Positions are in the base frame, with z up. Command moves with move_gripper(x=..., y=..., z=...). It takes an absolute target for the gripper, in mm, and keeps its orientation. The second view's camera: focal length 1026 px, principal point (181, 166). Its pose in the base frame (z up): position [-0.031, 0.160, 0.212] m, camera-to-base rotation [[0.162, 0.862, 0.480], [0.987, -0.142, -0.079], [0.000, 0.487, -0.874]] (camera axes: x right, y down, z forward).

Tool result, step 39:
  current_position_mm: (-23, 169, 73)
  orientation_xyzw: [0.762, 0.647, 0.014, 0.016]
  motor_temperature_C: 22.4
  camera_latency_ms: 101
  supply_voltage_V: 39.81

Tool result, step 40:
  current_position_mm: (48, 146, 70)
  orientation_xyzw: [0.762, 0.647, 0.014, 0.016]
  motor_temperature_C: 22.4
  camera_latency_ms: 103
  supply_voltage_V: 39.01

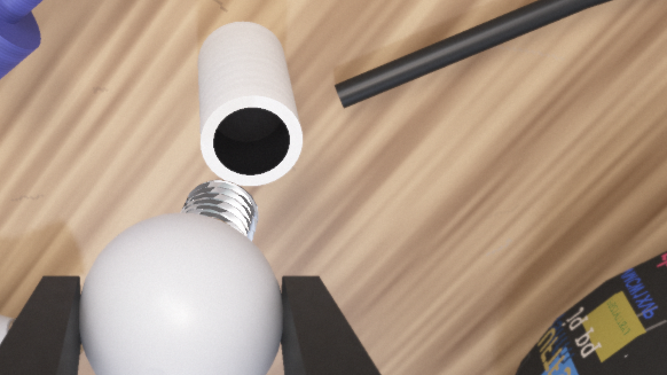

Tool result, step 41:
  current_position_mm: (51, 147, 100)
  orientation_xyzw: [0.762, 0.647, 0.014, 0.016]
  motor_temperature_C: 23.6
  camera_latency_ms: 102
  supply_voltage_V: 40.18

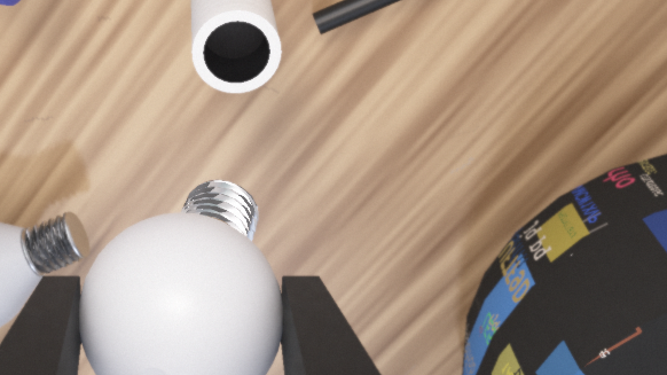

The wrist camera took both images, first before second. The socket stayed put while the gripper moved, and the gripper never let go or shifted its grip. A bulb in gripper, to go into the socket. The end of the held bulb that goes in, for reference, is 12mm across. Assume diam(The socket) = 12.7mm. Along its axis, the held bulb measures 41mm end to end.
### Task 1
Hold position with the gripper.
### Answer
move_gripper(x=51, y=147, z=100)
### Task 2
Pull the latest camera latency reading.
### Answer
102 ms
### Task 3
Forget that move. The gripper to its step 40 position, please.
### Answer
move_gripper(x=48, y=146, z=70)
